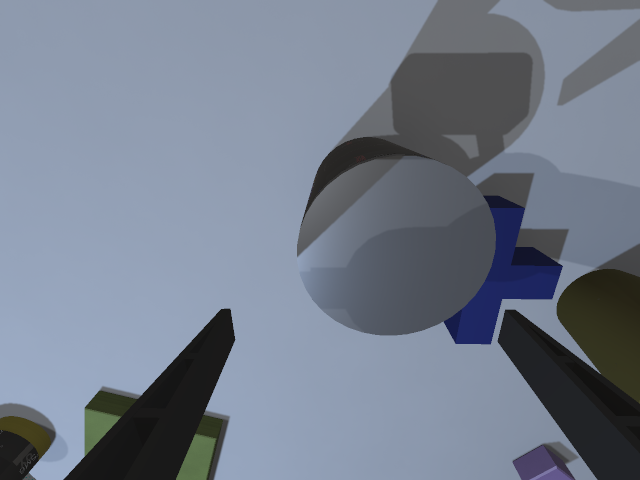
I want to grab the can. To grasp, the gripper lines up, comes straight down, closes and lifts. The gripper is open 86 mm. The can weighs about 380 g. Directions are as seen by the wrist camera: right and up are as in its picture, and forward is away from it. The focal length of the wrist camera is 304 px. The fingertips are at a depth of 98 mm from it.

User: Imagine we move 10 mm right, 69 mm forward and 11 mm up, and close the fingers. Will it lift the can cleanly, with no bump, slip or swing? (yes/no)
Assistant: no
